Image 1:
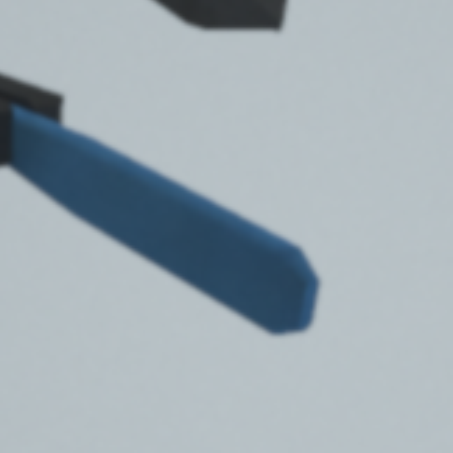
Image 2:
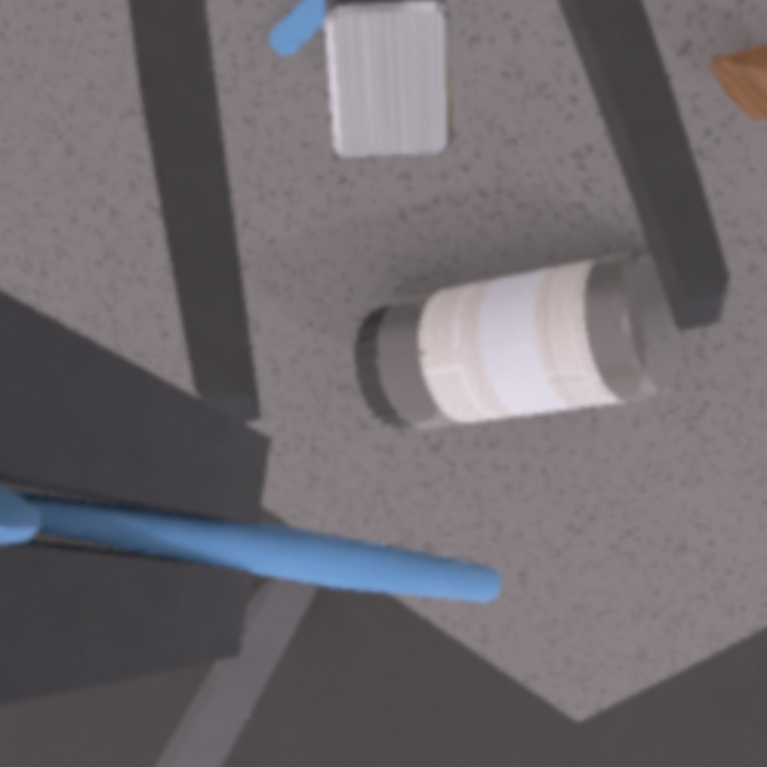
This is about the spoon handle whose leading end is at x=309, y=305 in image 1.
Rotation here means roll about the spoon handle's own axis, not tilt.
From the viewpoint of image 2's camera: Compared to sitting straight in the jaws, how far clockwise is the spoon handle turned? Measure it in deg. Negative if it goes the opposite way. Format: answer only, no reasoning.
5
